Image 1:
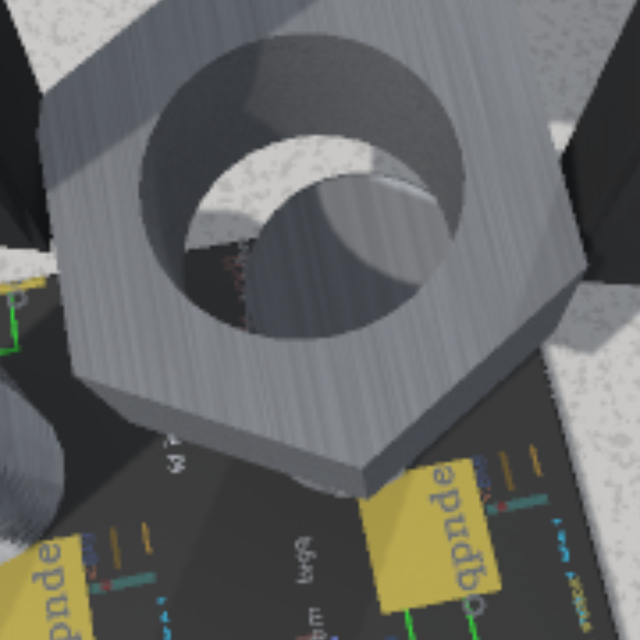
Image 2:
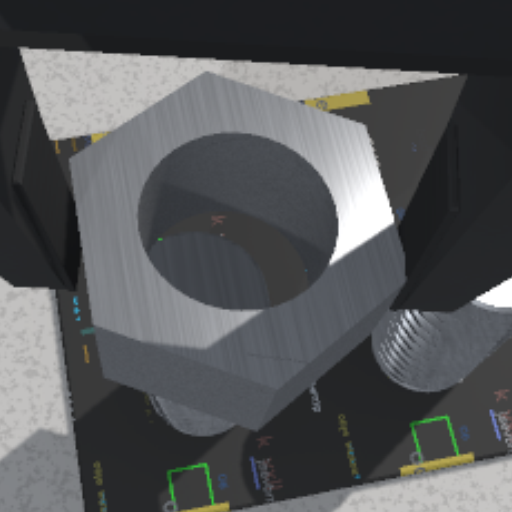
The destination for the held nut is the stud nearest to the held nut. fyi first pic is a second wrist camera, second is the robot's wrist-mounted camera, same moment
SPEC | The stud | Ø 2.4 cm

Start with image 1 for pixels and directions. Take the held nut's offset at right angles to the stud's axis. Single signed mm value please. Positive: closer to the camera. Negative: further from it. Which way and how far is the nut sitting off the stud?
0.7

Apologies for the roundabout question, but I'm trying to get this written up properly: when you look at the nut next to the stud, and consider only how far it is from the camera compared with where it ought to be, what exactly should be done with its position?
Move it farther from the camera

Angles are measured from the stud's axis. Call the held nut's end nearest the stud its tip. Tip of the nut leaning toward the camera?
No

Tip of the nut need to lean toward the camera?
Yes

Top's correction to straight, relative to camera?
4° away from the camera.

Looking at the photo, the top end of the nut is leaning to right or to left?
left

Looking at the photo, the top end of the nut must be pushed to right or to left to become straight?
right

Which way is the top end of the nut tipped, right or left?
It's tipped left.

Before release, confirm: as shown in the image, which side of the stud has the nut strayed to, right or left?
Left
